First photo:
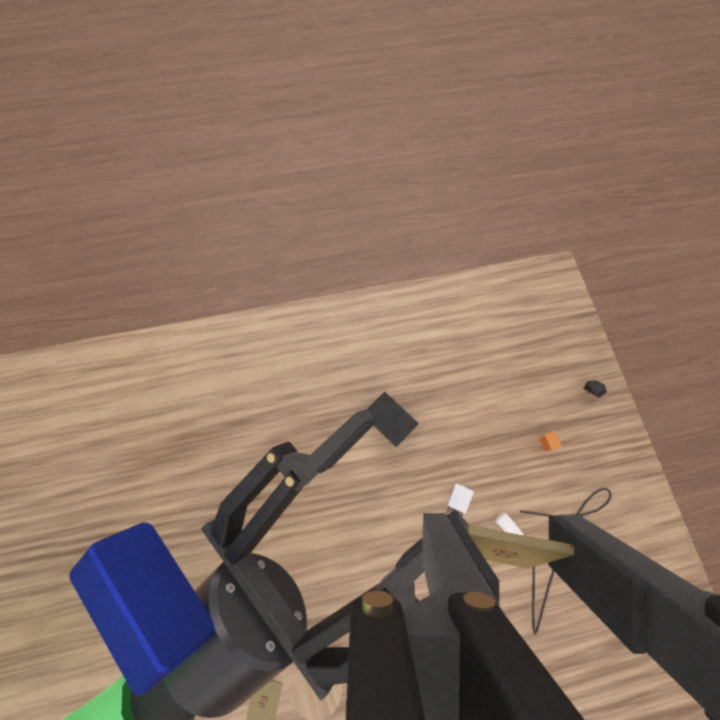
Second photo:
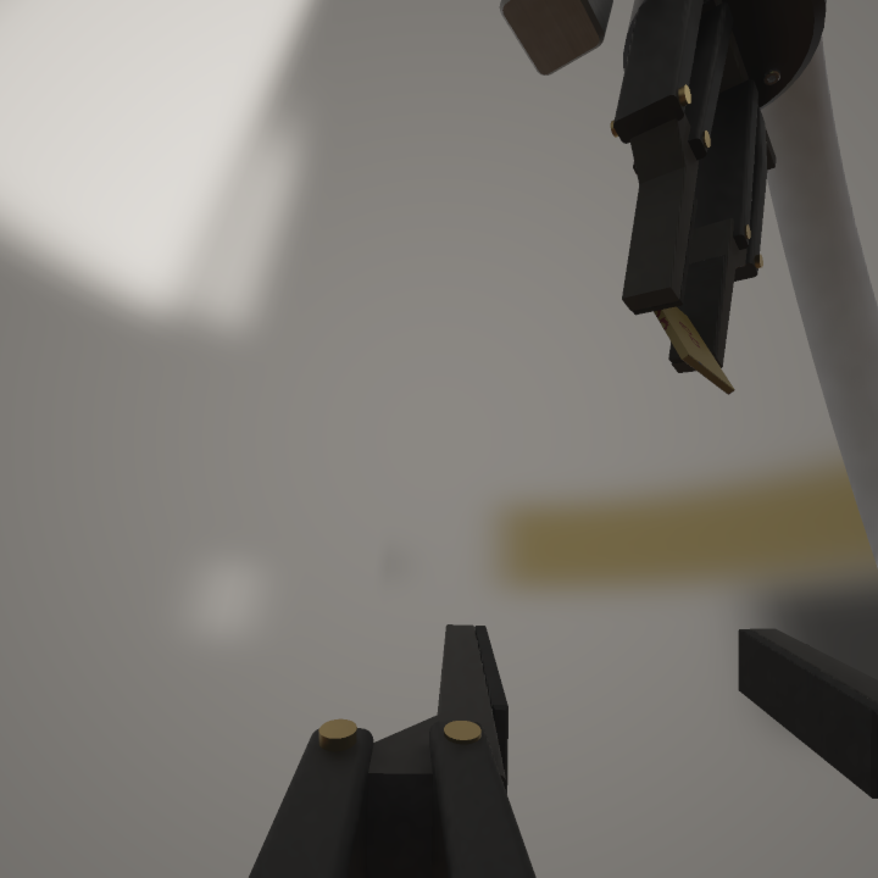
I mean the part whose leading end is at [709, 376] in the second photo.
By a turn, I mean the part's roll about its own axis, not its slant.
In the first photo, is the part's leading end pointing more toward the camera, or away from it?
away
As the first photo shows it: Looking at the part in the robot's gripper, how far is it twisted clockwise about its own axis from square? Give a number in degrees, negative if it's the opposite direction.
10
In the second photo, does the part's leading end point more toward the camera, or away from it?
toward
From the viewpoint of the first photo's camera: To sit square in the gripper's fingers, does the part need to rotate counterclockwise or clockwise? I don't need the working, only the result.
counterclockwise
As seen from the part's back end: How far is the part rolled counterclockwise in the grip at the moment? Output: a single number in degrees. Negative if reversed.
-10
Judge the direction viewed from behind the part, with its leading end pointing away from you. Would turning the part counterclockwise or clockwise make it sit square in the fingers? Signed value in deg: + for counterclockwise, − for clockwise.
10
